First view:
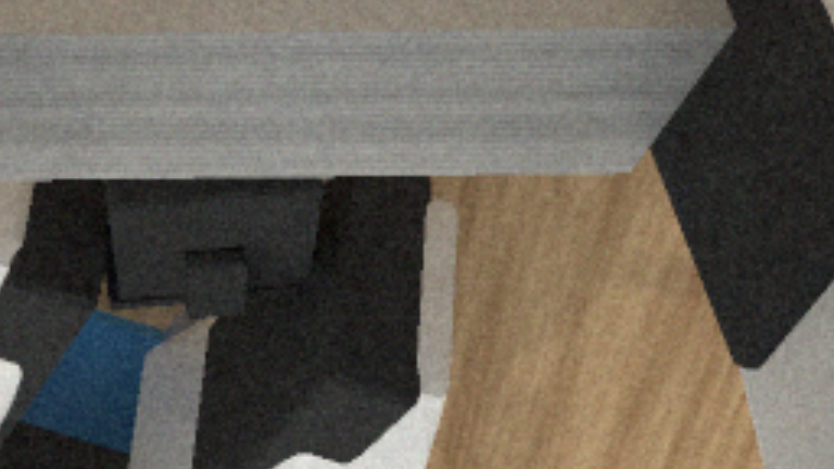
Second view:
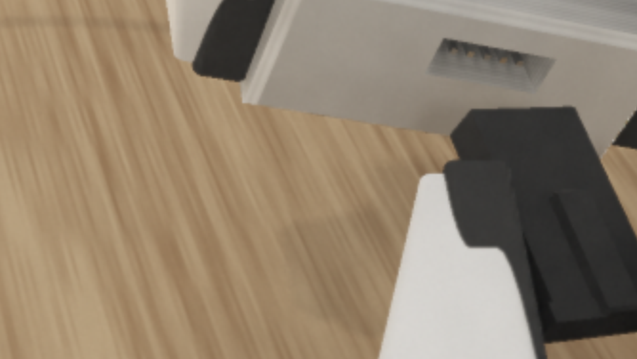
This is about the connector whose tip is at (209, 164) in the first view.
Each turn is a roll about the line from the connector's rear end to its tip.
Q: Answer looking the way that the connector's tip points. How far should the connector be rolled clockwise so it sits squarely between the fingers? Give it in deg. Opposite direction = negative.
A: -19
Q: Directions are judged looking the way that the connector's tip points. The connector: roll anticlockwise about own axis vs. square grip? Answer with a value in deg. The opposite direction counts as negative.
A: -19
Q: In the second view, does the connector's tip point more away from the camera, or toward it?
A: Away
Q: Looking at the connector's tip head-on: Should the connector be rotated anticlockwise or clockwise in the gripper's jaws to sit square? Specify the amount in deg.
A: 19 degrees clockwise
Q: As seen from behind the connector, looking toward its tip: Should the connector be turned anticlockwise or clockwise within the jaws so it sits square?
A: Anticlockwise
